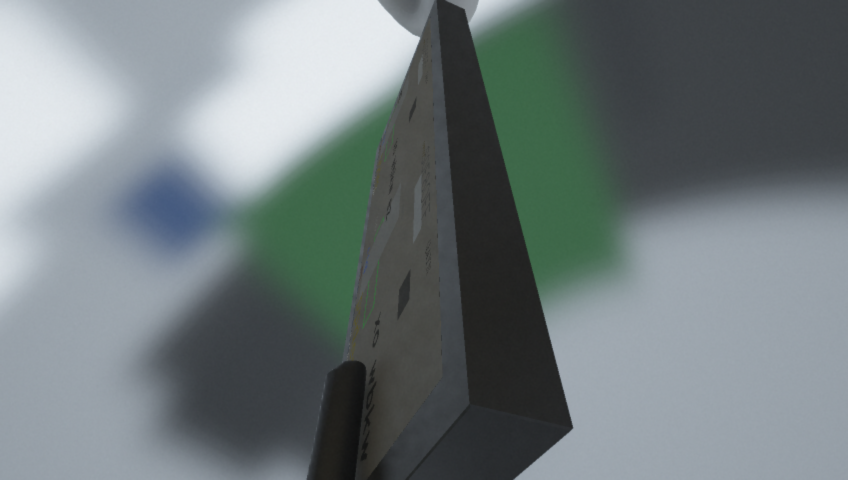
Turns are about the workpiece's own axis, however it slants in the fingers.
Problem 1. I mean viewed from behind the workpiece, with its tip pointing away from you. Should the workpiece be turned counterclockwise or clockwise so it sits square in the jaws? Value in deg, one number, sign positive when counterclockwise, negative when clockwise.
22
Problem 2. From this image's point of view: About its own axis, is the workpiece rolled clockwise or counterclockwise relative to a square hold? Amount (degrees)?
clockwise, 22 degrees
